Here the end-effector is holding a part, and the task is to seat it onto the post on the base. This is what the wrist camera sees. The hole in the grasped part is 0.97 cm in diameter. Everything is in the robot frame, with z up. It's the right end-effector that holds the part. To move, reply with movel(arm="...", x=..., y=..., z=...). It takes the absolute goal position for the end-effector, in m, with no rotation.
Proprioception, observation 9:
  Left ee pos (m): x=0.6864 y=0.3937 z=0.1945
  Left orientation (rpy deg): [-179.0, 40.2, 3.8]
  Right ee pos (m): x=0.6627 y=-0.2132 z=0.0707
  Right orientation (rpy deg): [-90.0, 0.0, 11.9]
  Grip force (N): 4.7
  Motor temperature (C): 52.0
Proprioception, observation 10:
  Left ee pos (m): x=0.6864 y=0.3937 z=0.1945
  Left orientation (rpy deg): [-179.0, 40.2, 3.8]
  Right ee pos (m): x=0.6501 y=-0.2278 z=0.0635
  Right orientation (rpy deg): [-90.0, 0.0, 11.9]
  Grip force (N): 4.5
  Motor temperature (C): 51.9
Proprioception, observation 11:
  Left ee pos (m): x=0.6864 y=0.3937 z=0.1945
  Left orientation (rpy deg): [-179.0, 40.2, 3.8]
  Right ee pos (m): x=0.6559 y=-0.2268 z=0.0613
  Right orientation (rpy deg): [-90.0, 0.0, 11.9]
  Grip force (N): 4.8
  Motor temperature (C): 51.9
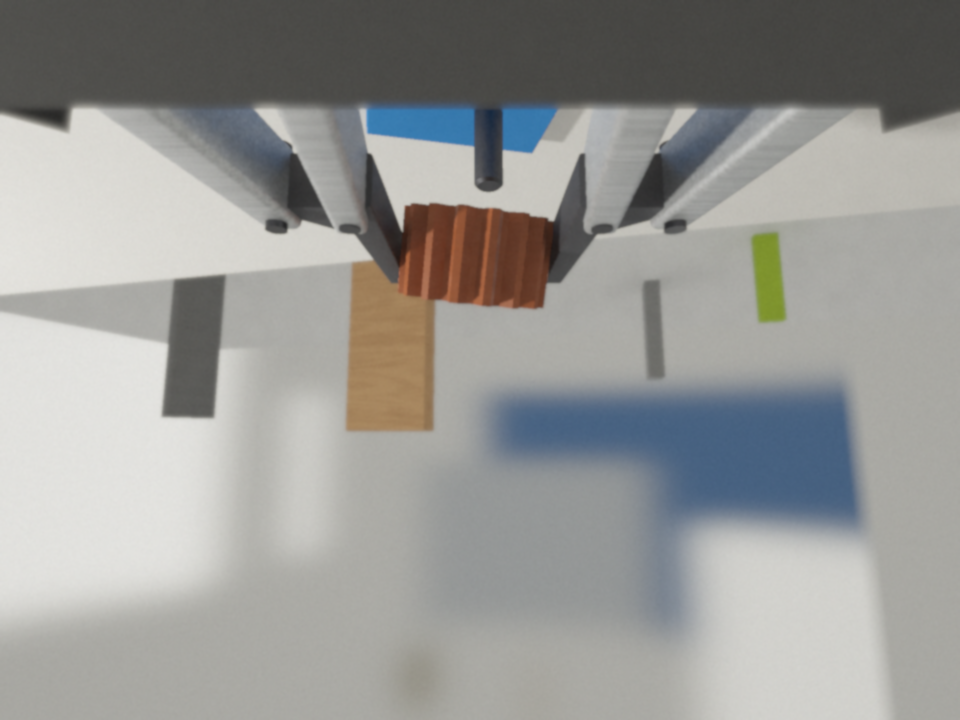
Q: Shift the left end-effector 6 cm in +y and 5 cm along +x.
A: movel(arm="left", x=0.7364, y=0.4537, z=0.1945)
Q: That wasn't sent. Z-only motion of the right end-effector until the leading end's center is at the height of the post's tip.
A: movel(arm="right", x=0.6559, y=-0.2268, z=0.0431)
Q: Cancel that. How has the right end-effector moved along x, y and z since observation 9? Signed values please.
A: x=-0.0068 y=-0.0136 z=-0.0094
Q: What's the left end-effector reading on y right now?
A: 0.3937 m
